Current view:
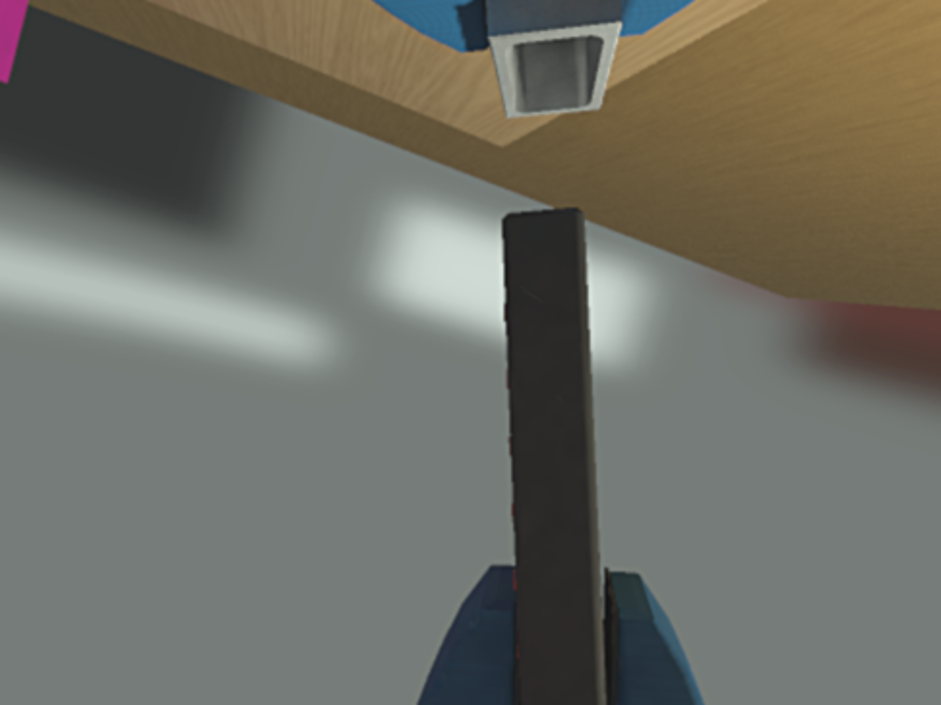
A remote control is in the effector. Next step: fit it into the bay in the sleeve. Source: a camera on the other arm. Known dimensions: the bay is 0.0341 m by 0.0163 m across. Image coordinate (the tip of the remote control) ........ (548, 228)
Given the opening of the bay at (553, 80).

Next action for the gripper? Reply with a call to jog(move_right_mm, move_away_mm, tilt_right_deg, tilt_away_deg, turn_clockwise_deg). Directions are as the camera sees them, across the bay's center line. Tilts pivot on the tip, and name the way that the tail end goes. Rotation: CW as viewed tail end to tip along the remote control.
jog(2.4, -2.8, 0, 5, 4)

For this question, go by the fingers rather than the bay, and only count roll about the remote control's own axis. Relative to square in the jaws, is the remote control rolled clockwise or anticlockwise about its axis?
Anticlockwise
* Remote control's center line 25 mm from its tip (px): (553, 355)
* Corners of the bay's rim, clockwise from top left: (503, 44), (605, 33), (590, 107), (515, 114)
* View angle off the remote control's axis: 77°
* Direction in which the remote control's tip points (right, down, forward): [-0.04, -1.00, 0.03]
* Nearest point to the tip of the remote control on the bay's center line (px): (560, 225)
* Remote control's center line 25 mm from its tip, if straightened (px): (554, 354)
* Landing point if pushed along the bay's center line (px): (541, 87)
